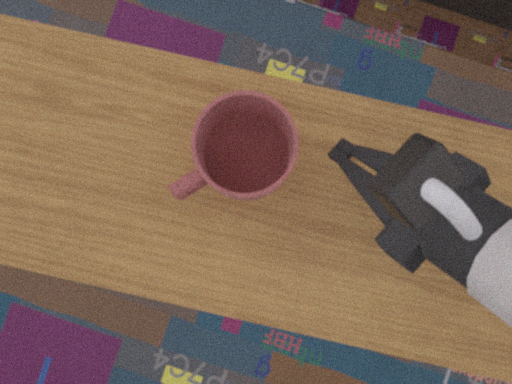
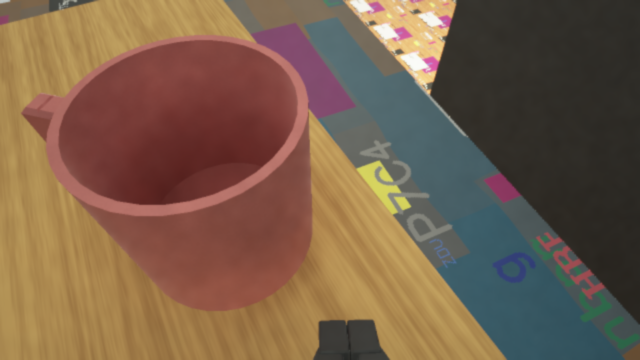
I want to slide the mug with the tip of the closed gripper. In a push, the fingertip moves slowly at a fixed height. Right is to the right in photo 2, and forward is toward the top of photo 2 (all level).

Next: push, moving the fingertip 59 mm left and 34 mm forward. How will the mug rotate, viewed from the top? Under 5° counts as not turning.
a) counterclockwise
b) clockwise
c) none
b

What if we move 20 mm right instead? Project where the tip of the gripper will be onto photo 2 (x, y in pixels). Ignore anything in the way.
[401, 328]

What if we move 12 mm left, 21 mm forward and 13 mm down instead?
[314, 285]

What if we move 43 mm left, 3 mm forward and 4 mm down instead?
[232, 324]
